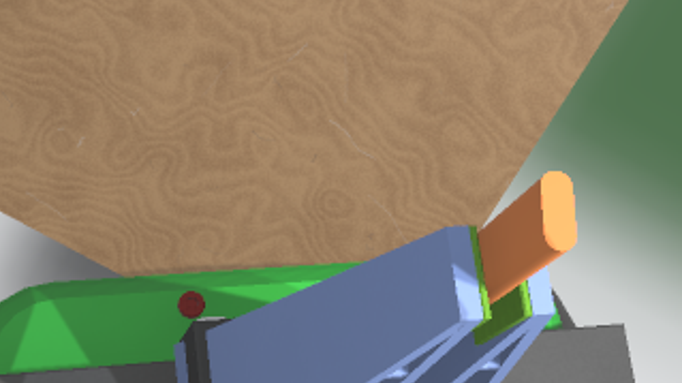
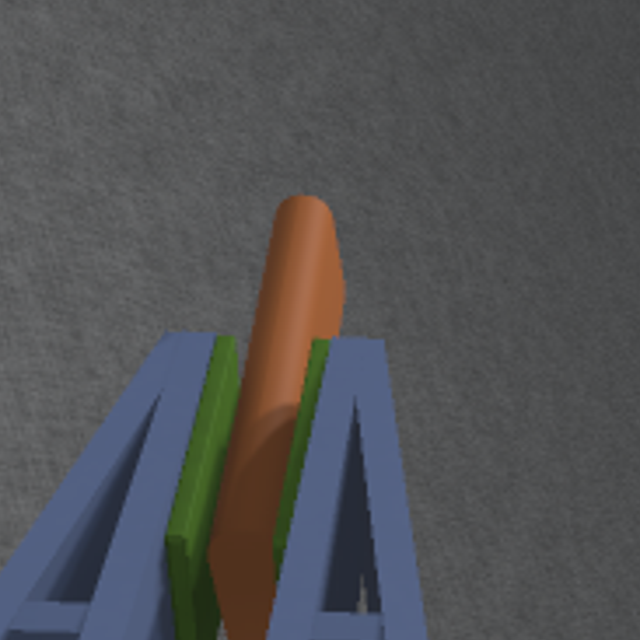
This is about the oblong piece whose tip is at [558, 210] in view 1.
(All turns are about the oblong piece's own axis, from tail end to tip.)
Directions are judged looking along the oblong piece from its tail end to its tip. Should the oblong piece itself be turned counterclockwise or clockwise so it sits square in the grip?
Clockwise
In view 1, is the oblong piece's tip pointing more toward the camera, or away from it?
Toward
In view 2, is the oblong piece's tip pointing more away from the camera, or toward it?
Away
